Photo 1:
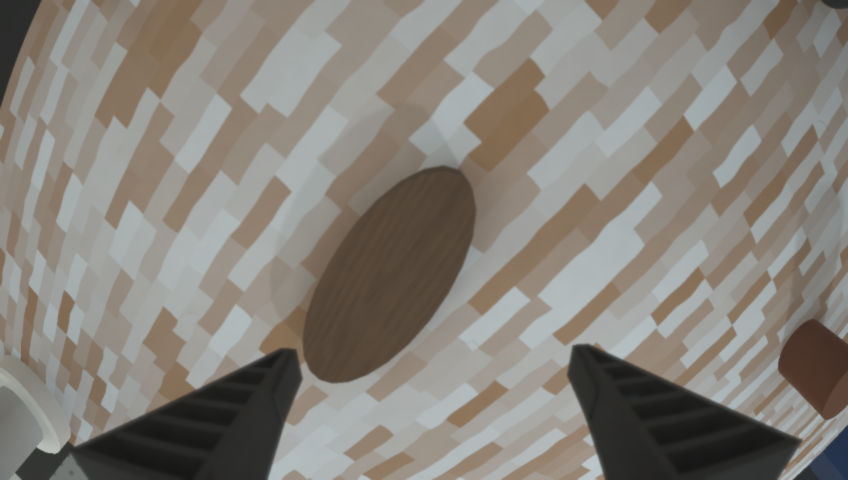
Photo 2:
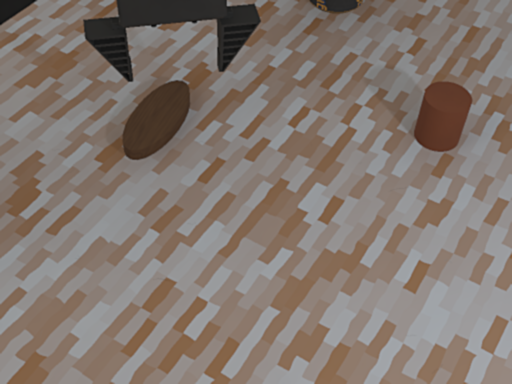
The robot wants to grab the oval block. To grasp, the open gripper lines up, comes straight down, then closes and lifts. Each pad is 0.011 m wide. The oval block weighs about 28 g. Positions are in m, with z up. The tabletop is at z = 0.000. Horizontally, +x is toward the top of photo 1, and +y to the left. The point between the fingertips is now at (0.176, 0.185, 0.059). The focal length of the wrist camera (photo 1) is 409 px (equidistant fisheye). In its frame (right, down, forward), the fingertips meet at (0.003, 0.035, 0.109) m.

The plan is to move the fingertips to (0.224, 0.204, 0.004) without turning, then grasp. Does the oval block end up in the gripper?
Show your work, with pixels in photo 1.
Open fingertips: (280, 163) and (488, 156)
Their height above the table: 0.004 m
Way in: clear.
The fingers overlap it by 0.008 m from their tips.
They only catch its edge, so the first finger pushes it aside.
Answer: No

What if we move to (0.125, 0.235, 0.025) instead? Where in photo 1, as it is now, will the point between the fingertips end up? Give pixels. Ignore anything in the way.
(314, 409)

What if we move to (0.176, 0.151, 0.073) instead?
(567, 394)
